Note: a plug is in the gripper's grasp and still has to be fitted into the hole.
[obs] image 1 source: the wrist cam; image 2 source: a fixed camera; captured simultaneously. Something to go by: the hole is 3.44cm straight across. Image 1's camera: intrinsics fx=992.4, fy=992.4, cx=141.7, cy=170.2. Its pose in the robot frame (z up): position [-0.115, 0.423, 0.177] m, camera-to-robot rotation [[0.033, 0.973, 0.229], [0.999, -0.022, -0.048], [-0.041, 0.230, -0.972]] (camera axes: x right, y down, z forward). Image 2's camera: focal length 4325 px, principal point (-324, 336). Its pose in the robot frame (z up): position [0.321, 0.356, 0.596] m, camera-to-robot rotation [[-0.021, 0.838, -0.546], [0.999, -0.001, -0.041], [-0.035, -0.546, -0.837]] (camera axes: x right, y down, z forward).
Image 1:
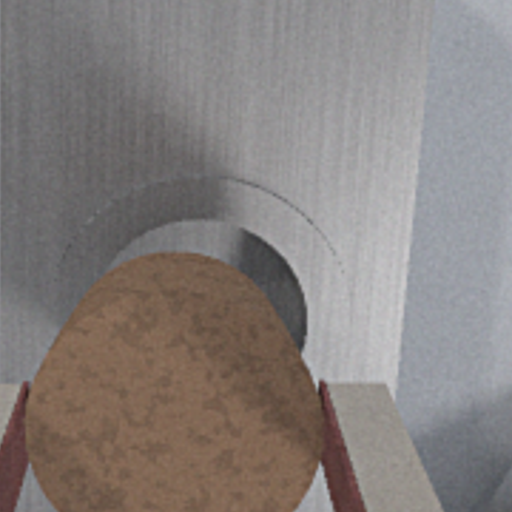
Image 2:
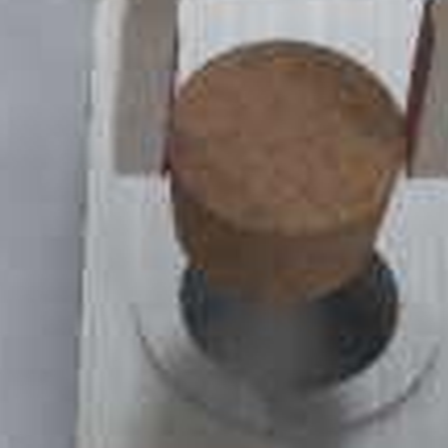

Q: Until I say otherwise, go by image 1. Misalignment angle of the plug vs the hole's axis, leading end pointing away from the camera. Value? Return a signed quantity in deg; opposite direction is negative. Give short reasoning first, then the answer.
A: If it were straight, the plug would be seen about 24° from end-on
It's seen about 24° from end-on
Its rear end leans 24 - 24 = 0°
Answer: 0
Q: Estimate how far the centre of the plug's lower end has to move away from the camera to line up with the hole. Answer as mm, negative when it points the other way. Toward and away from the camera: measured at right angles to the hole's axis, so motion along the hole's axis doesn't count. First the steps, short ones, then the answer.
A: Image 1: leading end at (175, 356), hole at (199, 323)
Image 2: leading end at (274, 219), hole at (289, 300)
Let g be the gap along the axis, d the offset away from image 1's camera, and s the offset to the right in image 1
s ≈ -3.6 mm
In image 1 it looks 4.4 mm out along the axis: 0.38 g + 0.93 d + 0.03 s = 4.4
In image 2 it looks 11.8 mm out along the axis: 0.56 g - 0.82 d + 0.14 s = 11.8
Solving: g = 18.2 mm, d = -2.6 mm
Answer: 2.6
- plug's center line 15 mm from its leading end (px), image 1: (173, 405)
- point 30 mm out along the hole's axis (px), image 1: (202, 411)
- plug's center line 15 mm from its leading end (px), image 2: (282, 163)
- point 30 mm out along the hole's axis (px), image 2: (305, 189)
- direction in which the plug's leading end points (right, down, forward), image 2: [0.04, 0.55, 0.84]
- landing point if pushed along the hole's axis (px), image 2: (265, 286)
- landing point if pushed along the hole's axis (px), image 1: (176, 308)
